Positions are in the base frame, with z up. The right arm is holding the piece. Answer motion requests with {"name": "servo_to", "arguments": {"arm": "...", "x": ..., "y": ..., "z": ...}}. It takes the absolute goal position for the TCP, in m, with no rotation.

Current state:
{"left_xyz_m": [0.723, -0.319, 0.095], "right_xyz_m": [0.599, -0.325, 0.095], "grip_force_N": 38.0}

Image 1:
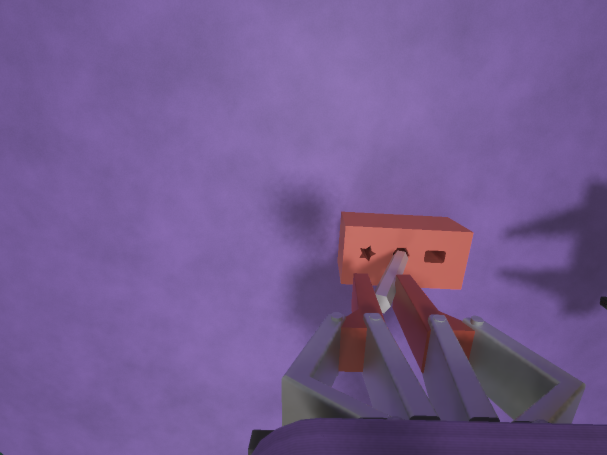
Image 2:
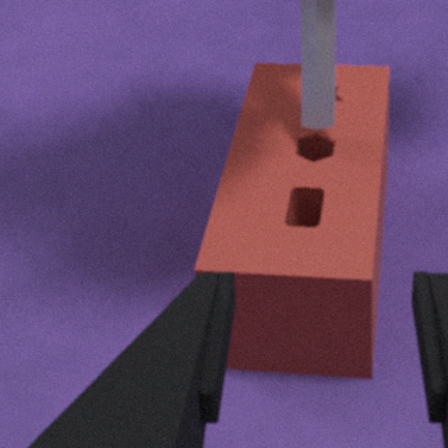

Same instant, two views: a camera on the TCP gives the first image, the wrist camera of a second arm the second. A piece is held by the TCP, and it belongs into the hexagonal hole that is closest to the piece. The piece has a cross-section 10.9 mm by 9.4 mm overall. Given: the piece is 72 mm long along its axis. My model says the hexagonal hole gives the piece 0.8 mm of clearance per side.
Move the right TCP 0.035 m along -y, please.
{"name": "servo_to", "arguments": {"arm": "right", "x": 0.599, "y": -0.360, "z": 0.095}}

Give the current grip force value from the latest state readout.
38.0 N

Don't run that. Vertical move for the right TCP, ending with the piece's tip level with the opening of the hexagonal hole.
{"name": "servo_to", "arguments": {"arm": "right", "x": 0.599, "y": -0.325, "z": 0.088}}
